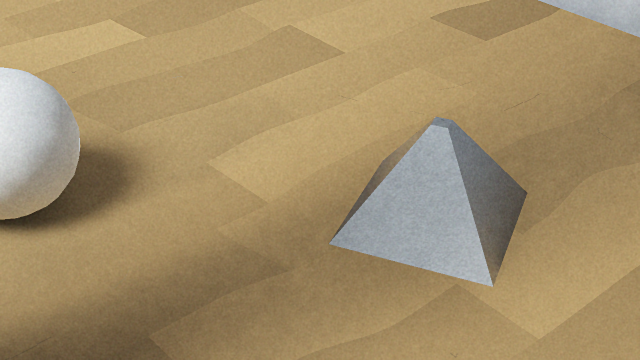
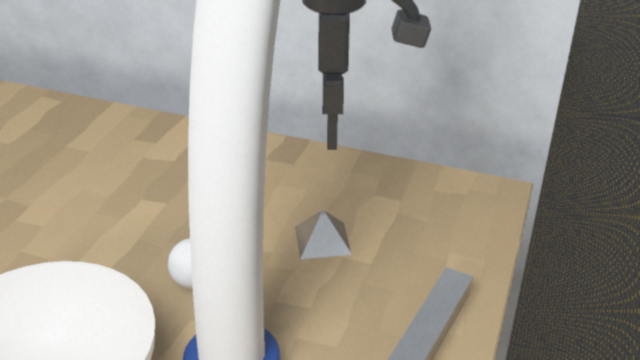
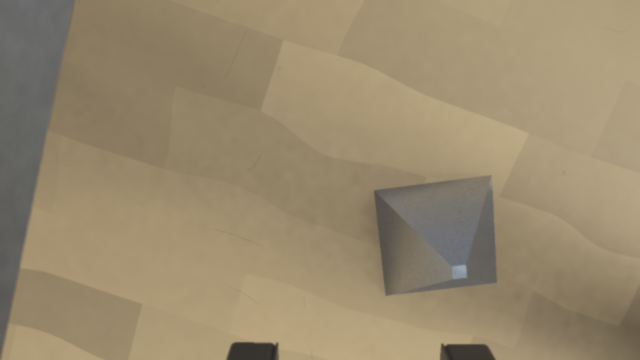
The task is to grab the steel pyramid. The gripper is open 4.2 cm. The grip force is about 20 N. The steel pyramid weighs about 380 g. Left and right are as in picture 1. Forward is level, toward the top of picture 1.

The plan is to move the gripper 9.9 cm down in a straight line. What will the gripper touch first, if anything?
The steel pyramid
